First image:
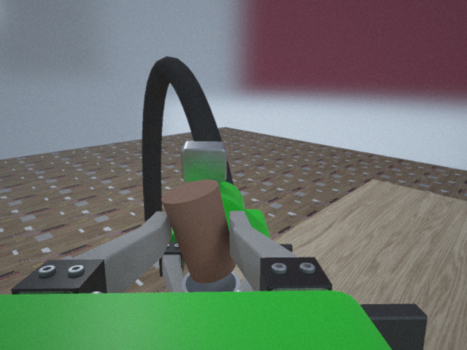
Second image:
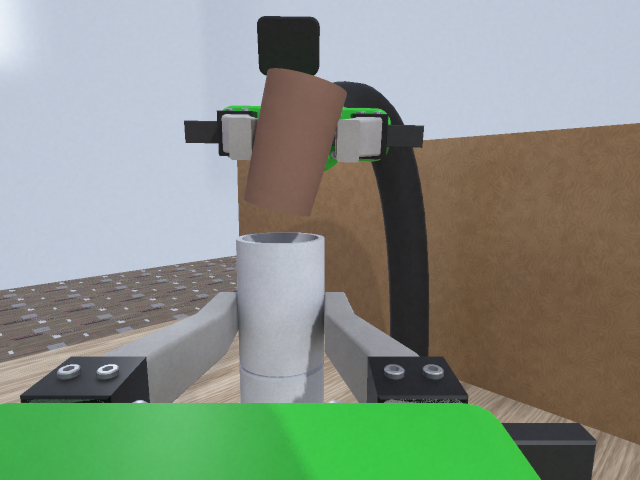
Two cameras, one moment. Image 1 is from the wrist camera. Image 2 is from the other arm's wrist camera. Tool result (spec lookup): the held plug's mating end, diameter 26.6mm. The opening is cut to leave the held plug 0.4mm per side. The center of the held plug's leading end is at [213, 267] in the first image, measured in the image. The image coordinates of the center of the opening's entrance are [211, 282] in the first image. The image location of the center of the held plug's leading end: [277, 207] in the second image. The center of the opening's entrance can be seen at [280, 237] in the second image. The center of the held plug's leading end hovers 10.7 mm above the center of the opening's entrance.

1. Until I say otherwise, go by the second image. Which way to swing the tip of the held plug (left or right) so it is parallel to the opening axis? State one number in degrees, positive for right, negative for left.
14

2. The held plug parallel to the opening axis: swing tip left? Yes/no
no

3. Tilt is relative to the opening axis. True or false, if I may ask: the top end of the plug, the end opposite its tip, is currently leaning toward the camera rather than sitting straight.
True
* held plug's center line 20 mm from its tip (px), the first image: [203, 234]
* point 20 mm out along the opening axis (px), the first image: [210, 250]
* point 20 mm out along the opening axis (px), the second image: [279, 181]
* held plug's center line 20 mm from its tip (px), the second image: [290, 152]
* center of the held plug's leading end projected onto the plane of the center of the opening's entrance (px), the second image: [277, 236]
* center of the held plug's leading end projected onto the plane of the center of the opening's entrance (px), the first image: [213, 284]

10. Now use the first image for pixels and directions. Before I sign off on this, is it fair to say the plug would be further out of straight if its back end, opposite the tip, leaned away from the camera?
Yes

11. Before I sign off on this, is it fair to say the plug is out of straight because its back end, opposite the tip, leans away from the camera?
Yes
